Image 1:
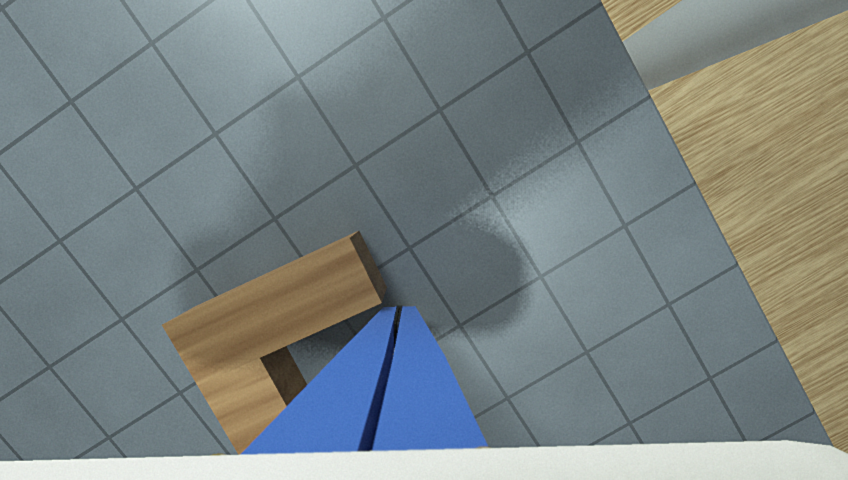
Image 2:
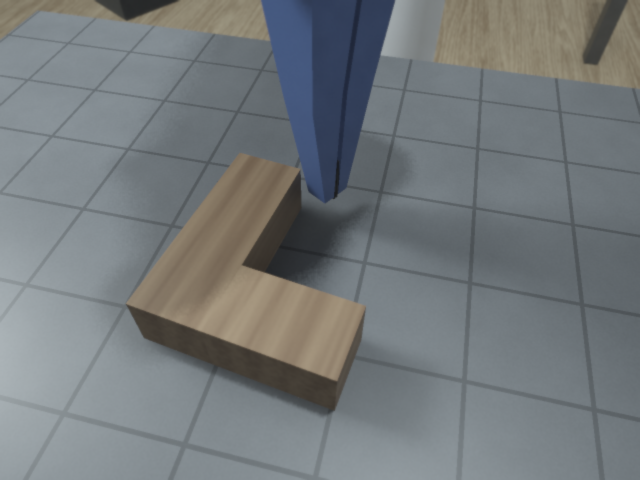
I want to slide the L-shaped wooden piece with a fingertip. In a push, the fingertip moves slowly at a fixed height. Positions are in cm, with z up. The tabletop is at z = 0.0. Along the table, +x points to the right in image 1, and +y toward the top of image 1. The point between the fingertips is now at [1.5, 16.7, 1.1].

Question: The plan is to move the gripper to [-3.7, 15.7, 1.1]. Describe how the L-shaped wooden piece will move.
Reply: It slides, and turns counterclockwise by about 10° (seen from above).

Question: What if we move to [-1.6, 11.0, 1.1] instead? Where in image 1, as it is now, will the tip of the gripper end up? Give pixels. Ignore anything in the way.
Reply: [328, 447]

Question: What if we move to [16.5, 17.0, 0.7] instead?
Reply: [769, 305]

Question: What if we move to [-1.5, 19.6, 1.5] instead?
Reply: [318, 246]
